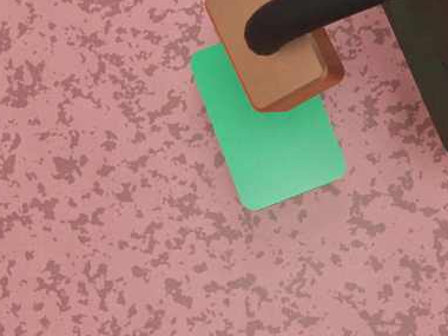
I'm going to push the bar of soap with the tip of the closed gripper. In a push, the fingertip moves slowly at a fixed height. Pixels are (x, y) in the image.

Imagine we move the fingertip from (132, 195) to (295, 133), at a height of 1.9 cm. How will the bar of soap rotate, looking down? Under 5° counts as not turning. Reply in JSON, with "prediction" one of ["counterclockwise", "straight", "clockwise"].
{"prediction": "counterclockwise"}
